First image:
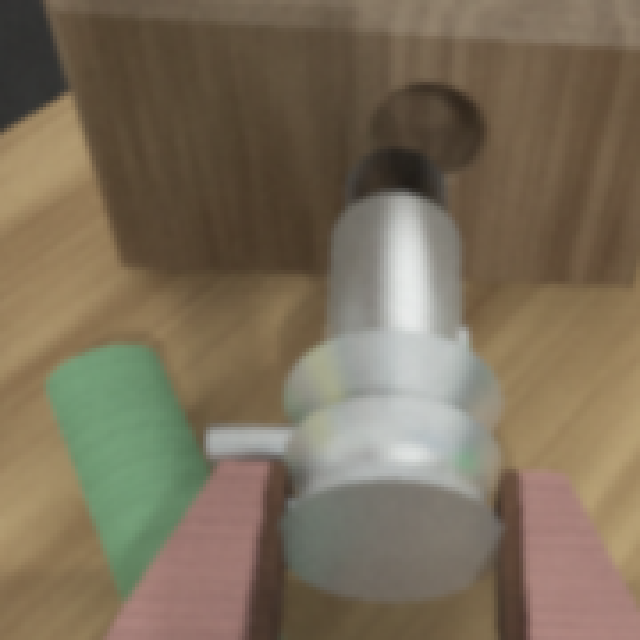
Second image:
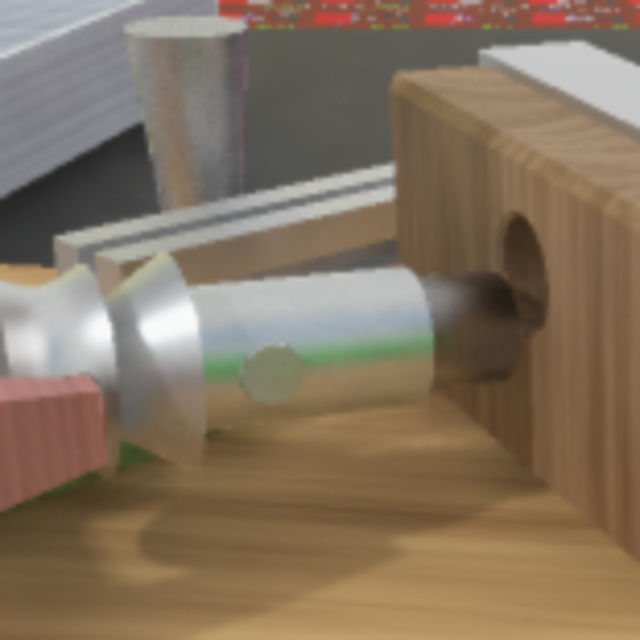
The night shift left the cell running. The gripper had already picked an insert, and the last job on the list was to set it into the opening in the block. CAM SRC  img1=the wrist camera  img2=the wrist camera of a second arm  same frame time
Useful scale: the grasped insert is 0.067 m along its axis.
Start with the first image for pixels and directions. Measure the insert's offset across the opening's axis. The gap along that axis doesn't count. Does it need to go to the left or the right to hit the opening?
right

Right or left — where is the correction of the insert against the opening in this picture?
Right

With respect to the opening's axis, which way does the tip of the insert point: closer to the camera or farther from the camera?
farther

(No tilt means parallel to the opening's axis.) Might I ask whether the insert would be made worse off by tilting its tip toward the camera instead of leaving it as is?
No

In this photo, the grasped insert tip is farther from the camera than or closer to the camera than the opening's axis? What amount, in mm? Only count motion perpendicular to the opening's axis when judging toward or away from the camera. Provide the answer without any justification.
farther, 8.5 mm

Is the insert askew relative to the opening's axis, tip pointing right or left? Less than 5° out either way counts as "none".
none
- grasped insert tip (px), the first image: (397, 189)
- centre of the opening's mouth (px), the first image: (428, 136)
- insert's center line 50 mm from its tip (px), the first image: (393, 436)
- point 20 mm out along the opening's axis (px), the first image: (430, 229)
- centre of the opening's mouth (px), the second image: (521, 274)
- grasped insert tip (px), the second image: (499, 325)
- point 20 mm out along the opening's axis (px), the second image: (383, 294)
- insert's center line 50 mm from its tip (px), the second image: (136, 366)
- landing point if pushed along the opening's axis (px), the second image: (510, 323)
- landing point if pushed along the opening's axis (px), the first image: (397, 182)

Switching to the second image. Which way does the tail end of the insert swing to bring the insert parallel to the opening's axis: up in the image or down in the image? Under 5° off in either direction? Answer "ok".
ok

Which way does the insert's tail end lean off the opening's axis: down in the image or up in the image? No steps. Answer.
up
